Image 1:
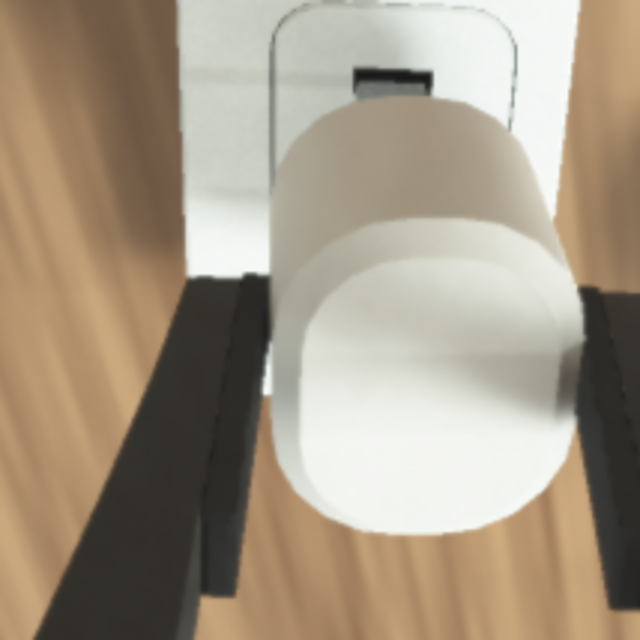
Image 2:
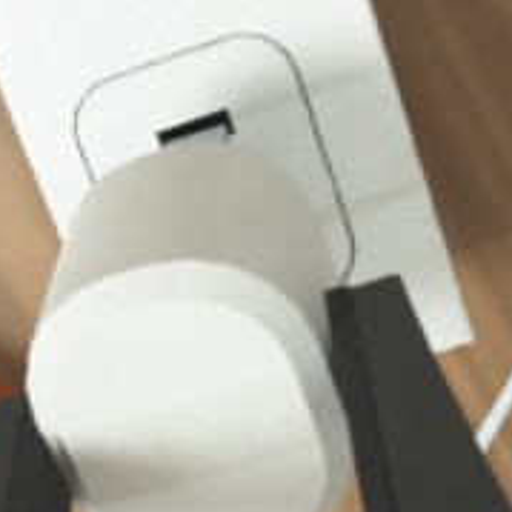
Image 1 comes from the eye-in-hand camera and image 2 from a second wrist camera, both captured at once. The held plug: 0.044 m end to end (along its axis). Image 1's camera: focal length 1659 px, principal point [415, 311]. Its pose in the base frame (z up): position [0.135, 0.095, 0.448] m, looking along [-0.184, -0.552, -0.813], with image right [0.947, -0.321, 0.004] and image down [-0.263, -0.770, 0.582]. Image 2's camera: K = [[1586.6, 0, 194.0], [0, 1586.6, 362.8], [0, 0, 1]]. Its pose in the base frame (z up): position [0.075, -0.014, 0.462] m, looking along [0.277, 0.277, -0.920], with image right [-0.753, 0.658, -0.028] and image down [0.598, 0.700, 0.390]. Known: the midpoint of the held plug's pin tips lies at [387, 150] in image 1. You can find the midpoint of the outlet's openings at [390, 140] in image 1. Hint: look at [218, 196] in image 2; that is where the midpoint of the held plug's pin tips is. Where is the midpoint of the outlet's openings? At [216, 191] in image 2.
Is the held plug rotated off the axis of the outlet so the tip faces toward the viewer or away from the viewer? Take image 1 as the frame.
away
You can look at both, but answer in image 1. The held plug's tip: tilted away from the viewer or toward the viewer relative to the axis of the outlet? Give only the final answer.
away
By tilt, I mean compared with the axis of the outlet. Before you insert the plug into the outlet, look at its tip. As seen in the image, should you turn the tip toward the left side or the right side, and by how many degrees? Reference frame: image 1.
The right side, 4 degrees
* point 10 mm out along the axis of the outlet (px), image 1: [389, 194]
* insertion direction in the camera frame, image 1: [0.00, -0.58, 0.81]
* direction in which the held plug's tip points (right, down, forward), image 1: [-0.08, -0.49, 0.87]
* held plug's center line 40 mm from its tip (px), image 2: [193, 407]
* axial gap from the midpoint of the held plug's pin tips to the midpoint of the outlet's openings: 0.0020 m
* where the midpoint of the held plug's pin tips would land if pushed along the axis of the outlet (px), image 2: [218, 190]
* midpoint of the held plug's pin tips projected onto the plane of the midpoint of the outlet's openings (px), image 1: [387, 140]
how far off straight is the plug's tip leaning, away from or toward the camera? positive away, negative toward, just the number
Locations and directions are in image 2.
-7°
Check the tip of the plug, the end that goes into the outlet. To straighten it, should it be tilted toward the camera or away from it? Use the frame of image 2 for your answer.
Away from it
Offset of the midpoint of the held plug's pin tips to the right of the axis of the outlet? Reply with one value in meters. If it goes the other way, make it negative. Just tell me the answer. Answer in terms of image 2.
0.0002
